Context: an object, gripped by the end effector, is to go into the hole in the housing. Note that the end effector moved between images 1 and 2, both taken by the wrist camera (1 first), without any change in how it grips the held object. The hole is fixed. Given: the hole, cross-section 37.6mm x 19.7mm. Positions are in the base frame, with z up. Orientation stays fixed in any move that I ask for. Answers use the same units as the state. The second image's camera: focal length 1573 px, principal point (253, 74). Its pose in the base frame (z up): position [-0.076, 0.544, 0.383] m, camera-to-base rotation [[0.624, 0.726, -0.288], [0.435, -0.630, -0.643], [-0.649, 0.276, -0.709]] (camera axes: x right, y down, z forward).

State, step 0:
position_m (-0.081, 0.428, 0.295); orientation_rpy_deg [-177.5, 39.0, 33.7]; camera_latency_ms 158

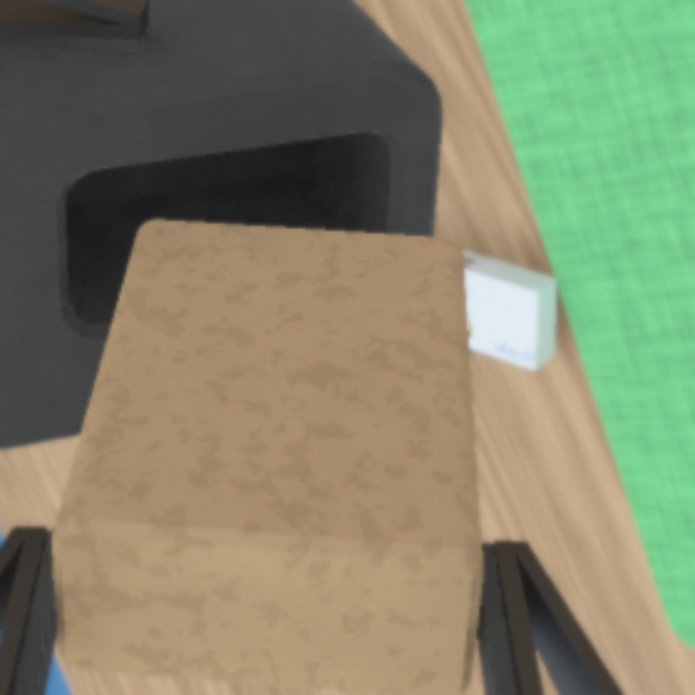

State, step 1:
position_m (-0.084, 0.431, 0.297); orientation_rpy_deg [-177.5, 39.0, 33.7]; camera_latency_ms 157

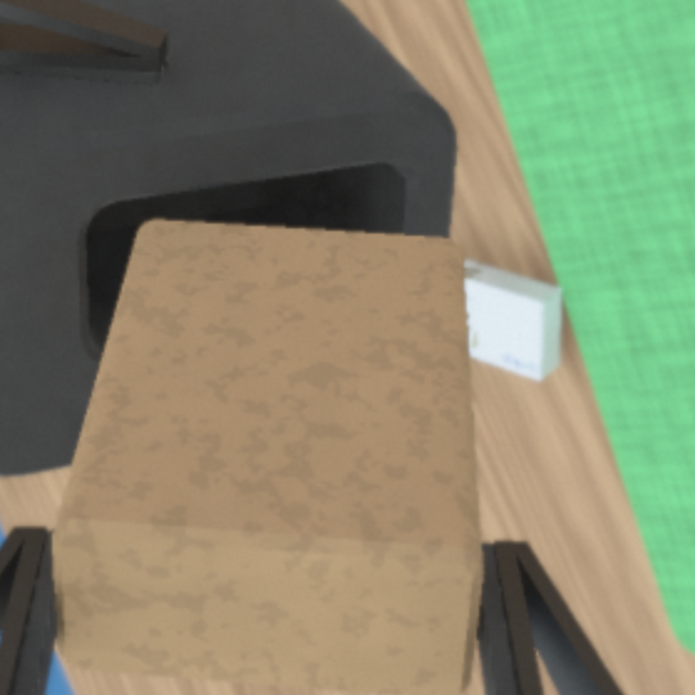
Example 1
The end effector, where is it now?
(-0.084, 0.431, 0.297)
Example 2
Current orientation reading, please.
[-177.5, 39.0, 33.7]
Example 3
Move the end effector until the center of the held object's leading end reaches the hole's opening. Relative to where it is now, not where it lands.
(-0.007, -0.006, -0.003)
